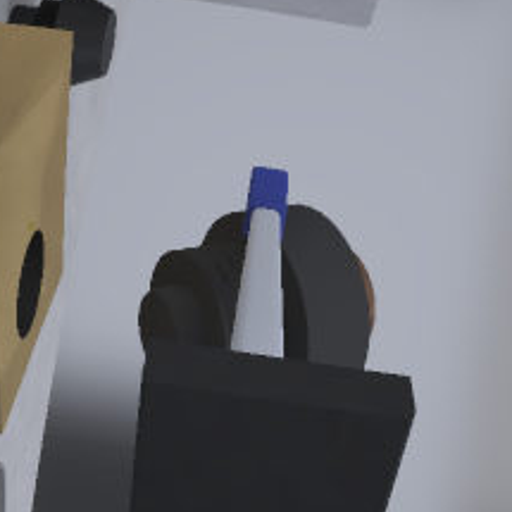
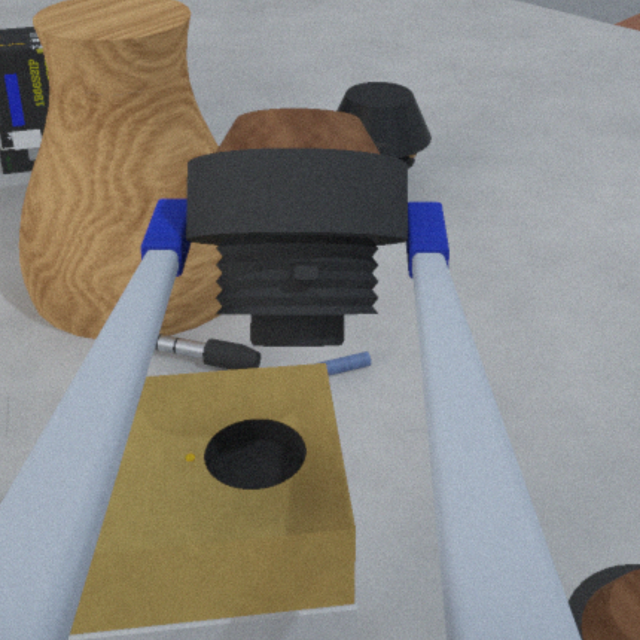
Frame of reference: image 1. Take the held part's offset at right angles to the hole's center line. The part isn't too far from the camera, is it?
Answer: Yes, it is.
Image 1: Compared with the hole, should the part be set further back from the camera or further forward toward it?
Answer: Further forward
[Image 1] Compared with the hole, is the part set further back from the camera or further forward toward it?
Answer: Further back
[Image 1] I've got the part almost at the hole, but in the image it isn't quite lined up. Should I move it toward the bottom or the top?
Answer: top
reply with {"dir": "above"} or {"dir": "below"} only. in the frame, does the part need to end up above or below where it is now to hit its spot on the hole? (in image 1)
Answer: {"dir": "above"}
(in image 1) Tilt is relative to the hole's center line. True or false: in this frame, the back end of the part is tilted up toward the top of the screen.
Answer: True
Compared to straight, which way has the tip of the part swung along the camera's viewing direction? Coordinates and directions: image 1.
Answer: Toward the camera
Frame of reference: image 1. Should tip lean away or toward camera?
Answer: away
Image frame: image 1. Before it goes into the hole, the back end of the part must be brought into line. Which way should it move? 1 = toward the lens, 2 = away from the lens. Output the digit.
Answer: 1
